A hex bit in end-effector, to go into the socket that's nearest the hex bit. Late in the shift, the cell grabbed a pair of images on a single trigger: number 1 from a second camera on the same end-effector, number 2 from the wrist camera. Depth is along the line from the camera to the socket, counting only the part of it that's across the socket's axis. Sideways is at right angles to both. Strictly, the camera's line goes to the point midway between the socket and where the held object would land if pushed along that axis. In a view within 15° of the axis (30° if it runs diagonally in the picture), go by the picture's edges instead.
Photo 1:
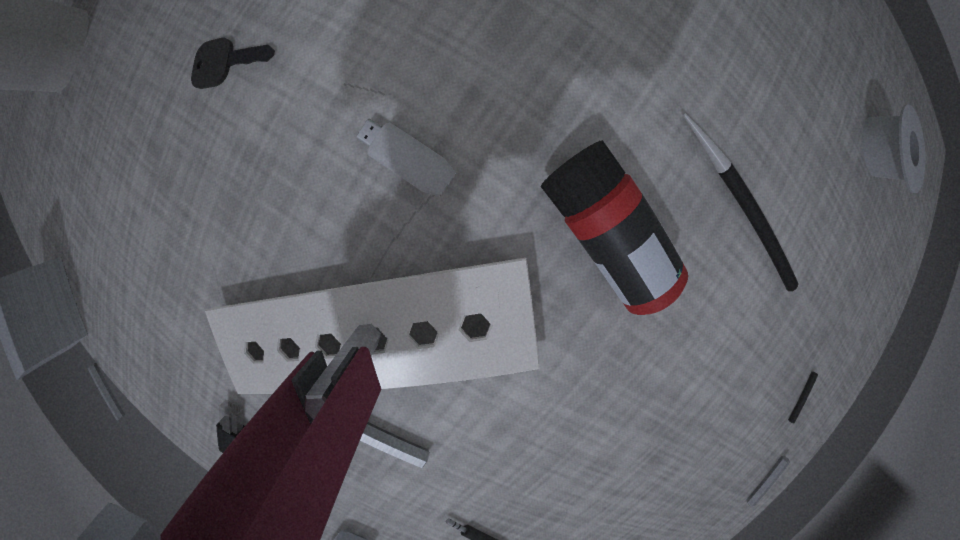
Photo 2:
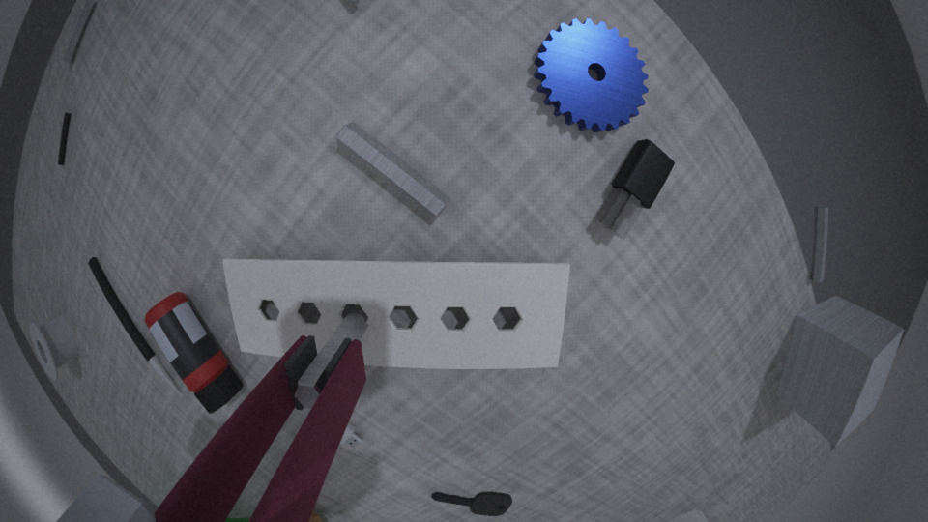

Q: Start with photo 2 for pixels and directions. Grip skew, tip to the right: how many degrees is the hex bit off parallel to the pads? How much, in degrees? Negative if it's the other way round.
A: 0
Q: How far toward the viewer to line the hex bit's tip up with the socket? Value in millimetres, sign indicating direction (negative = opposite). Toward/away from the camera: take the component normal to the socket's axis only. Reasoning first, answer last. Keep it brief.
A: Photo 2: tip at (356, 323), socket at (353, 316)
Photo 1: tip at (368, 334), socket at (373, 341)
Let g be the gap along the axis, d the offset away from photo 2's camera, and s the offset to the right in photo 2
s ≈ 2.4 mm
In photo 2 it looks 1.4 mm out along the axis: 0.5 g + 0.87 d - 0.02 s = 1.4
In photo 1 it looks -1.1 mm out along the axis: 0.51 g - 0.85 d + 0.1 s = -1.1
Solving: g = 0.1 mm, d = 1.6 mm
Answer: +1.6
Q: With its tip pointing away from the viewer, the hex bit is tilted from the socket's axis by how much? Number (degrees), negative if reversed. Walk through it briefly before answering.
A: If it were straight, the hex bit would be seen about 31° from end-on
It's seen about 31° from end-on
Its tail end leans 31 - 31 = 0°
Answer: 0
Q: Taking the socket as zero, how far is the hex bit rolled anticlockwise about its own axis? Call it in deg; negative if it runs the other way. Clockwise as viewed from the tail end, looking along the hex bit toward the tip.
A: 0
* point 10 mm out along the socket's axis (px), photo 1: (365, 353)
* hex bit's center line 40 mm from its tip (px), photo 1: (327, 397)
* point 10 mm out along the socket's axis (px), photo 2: (345, 328)
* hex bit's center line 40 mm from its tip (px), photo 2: (316, 384)
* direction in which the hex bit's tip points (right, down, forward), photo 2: [-0.01, -0.24, 0.97]
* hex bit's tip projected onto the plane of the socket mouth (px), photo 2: (356, 323)
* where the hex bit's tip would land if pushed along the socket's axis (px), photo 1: (368, 334)
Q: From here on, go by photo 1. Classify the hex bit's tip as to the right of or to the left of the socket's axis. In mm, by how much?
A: left, 2.6 mm
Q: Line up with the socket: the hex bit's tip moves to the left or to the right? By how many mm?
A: right, 2.6 mm
